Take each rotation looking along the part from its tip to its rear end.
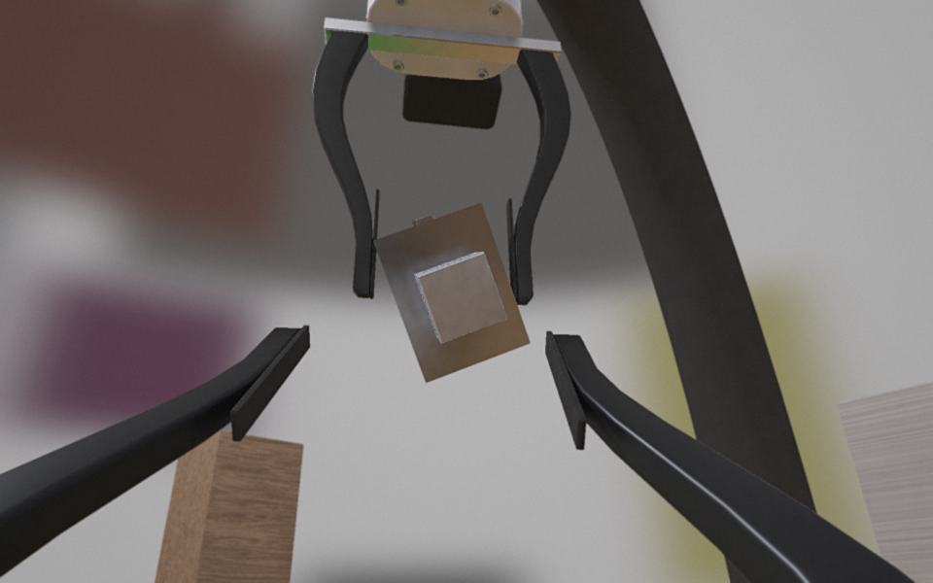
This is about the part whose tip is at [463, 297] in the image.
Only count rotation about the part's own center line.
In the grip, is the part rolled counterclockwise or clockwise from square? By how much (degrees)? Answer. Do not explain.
23° counterclockwise

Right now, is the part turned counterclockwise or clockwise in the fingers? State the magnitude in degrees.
23° counterclockwise

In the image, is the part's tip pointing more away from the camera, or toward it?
Toward
